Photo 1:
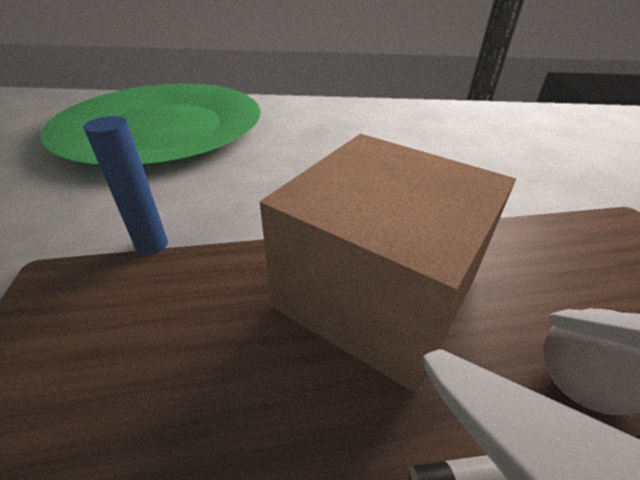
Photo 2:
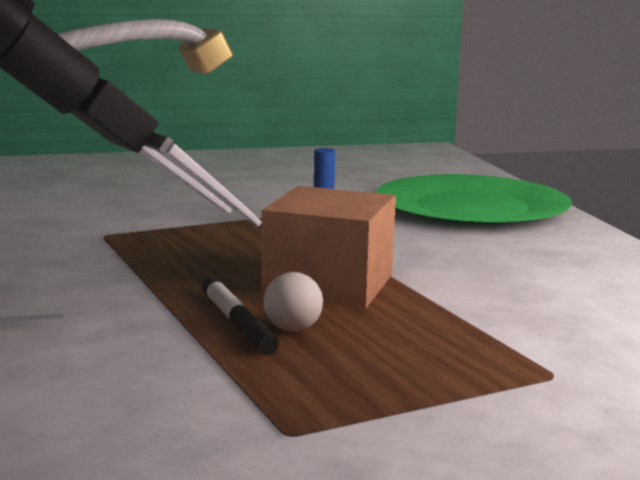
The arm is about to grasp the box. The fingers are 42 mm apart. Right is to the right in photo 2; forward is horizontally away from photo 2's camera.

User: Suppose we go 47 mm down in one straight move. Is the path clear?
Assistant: Yes.
